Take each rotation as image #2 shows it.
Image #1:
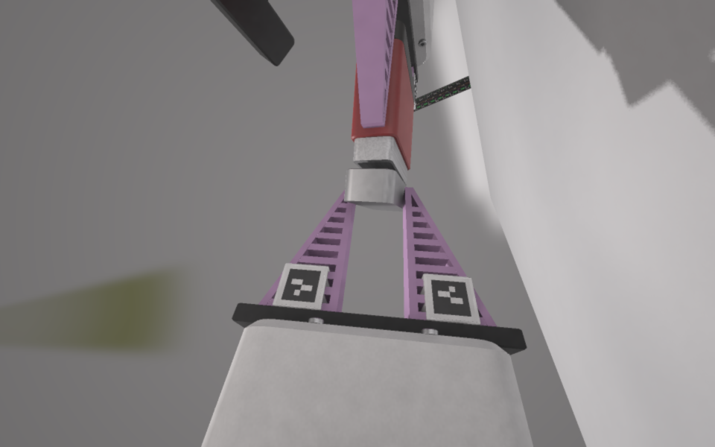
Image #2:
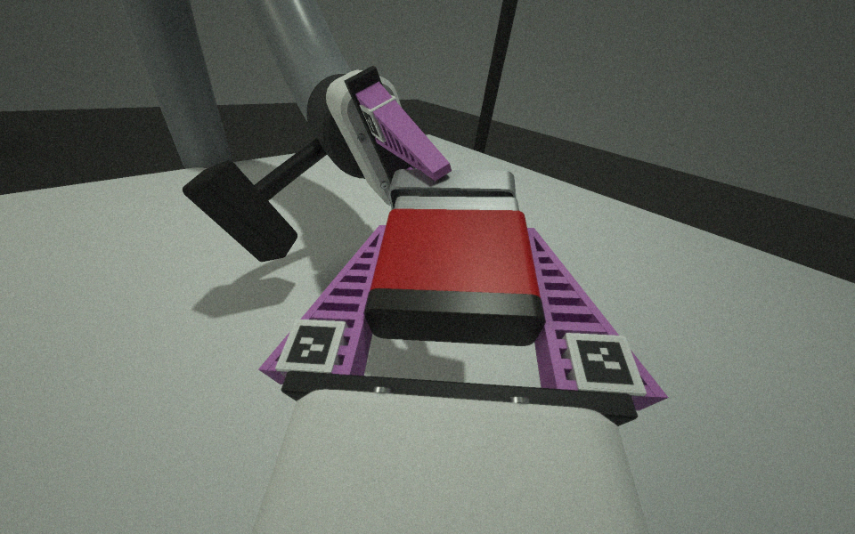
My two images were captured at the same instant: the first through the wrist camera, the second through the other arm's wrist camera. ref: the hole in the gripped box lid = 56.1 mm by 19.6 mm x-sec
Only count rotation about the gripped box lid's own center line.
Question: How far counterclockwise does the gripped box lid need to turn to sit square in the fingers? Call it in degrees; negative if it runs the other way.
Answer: 13
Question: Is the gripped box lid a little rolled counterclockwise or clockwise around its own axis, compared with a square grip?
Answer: clockwise
